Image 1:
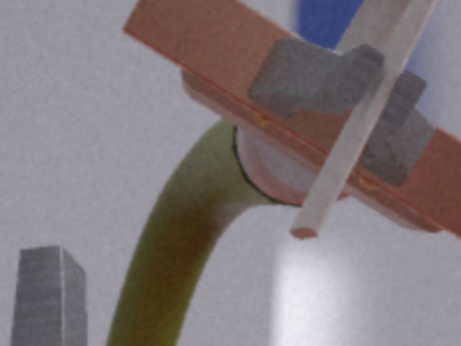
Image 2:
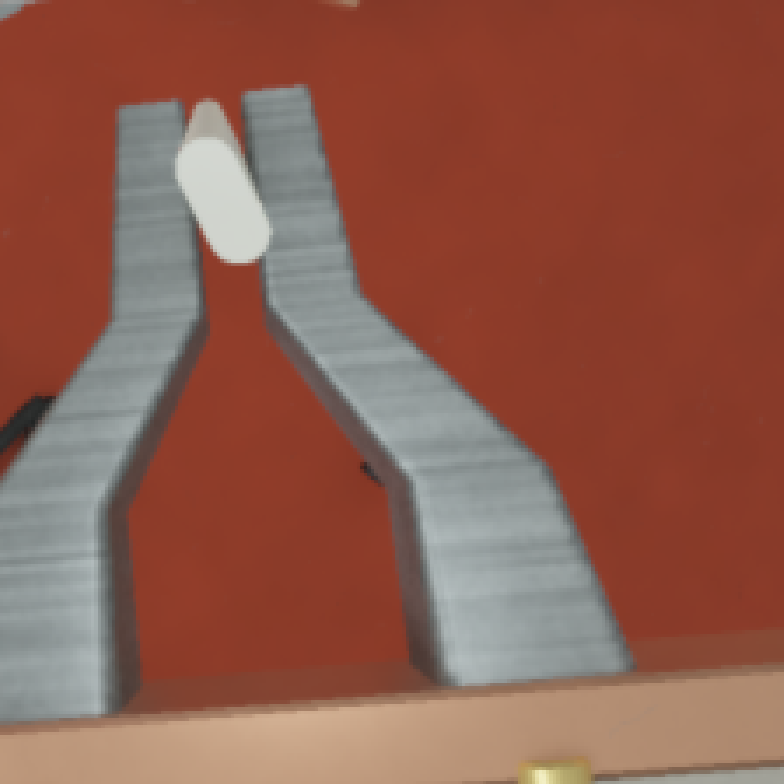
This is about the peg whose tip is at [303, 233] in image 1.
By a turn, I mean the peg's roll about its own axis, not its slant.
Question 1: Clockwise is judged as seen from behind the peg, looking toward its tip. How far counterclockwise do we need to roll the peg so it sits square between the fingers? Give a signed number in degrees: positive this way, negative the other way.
-21
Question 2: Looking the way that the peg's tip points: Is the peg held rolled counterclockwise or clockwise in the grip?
counterclockwise
